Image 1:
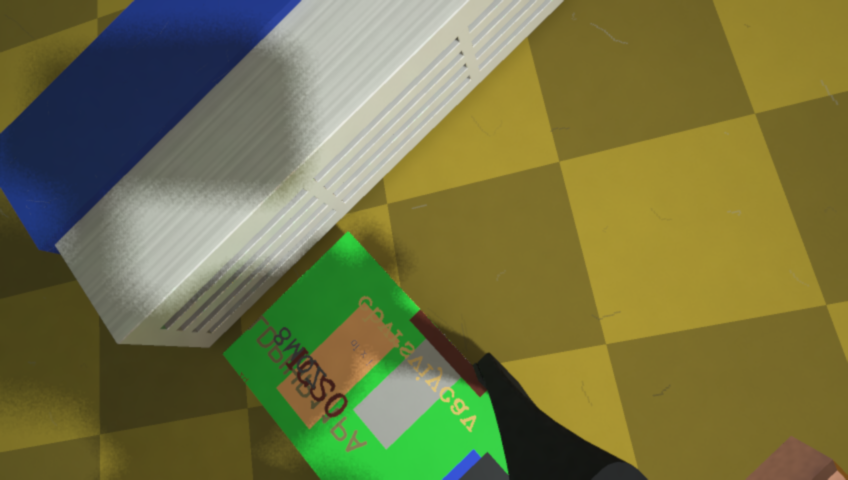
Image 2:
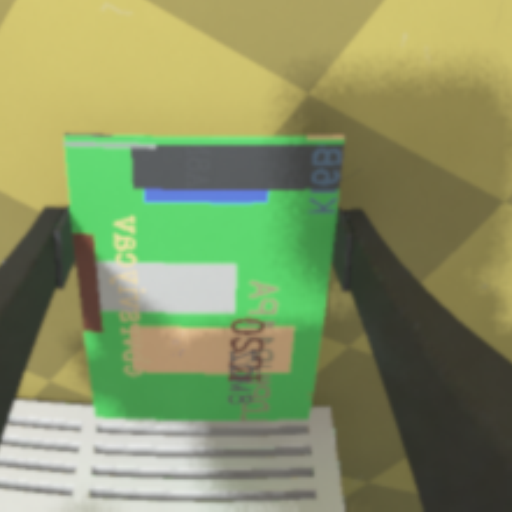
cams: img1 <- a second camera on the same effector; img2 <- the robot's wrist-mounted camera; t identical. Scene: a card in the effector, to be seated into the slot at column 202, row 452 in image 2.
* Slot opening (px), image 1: [260, 268]
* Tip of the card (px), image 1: [285, 292]
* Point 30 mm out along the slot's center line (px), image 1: [318, 341]
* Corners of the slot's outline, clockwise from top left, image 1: [192, 331], [323, 202], [327, 205], [198, 332]
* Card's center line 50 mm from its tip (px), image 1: [393, 419]
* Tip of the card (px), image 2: [202, 420]
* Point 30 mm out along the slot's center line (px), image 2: [203, 389]
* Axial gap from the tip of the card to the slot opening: 9.8 mm
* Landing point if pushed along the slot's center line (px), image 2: [202, 439]
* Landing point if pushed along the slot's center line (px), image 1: [267, 270]
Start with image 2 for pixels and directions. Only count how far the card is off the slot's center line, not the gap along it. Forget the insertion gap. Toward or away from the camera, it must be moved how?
Toward the camera
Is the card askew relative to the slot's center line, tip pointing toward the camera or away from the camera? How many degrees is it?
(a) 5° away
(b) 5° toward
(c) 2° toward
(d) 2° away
b
